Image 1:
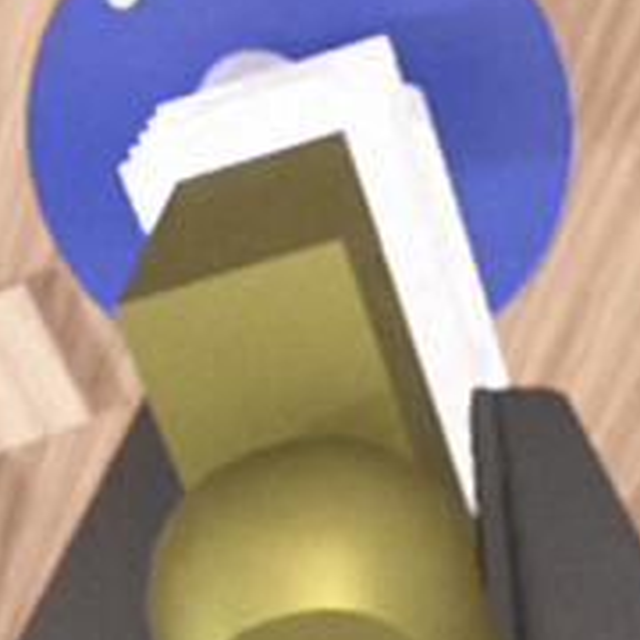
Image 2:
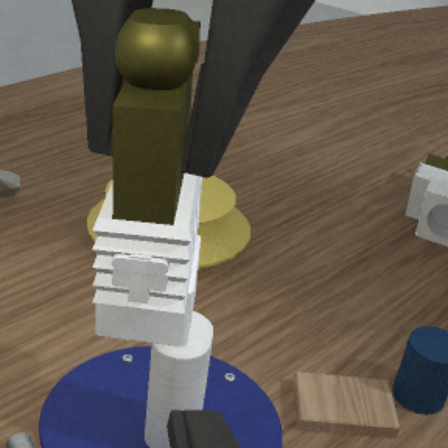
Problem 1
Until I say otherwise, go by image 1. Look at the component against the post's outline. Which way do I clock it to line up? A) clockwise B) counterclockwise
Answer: A
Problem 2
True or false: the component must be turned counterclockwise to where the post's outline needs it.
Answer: False
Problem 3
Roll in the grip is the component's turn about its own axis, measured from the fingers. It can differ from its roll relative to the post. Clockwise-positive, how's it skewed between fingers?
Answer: -18°
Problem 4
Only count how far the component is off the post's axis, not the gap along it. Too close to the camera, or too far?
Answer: Too far.
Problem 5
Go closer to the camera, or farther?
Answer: Closer.
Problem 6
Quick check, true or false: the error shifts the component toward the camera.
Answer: False
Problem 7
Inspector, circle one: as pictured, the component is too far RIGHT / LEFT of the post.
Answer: Right
